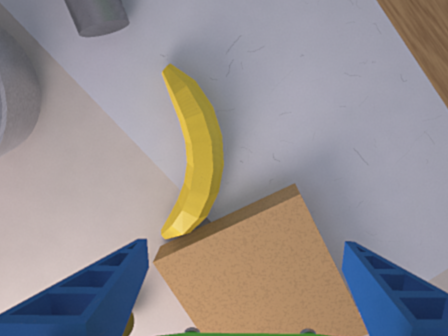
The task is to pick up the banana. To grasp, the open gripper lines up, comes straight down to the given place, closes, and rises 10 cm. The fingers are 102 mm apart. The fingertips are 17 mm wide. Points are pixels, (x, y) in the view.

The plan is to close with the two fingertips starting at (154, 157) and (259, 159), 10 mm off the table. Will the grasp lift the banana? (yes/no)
yes
